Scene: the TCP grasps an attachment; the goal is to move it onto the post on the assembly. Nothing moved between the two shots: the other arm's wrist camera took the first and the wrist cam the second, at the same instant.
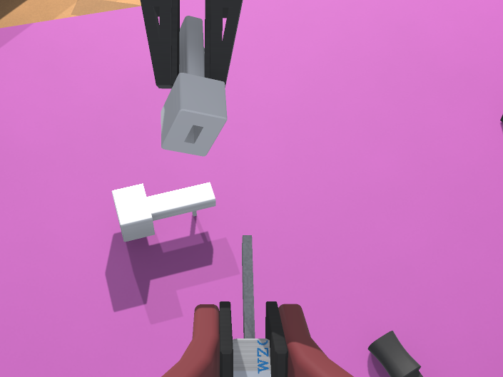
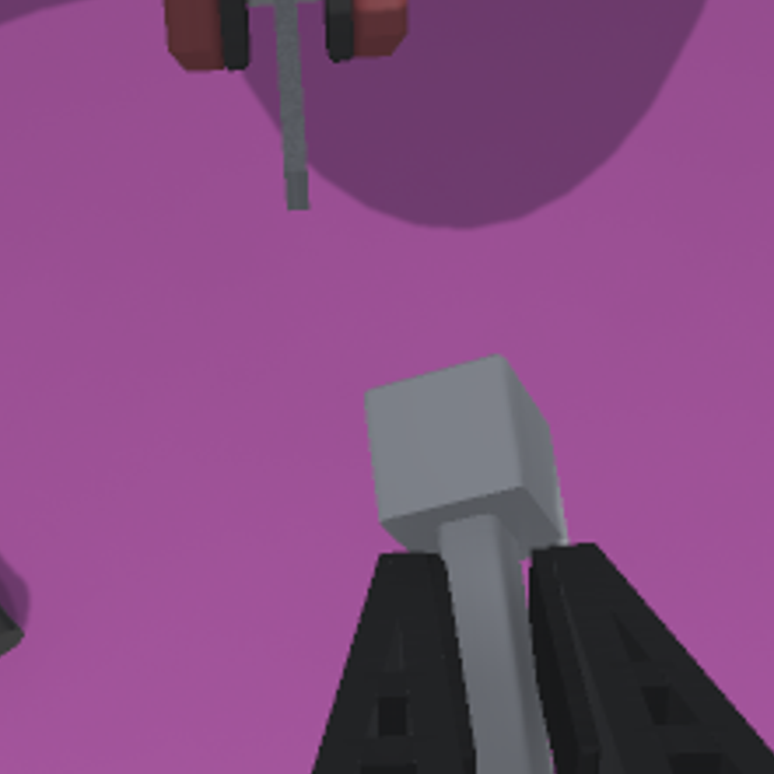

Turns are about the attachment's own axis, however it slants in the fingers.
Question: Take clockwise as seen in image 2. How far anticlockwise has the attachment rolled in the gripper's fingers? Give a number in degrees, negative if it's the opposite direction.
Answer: 20

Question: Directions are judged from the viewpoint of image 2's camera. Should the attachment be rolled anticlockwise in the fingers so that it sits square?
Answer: no

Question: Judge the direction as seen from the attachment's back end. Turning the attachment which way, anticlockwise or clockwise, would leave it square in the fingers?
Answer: clockwise

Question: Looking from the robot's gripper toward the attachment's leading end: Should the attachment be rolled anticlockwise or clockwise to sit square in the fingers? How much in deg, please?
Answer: clockwise, 20°
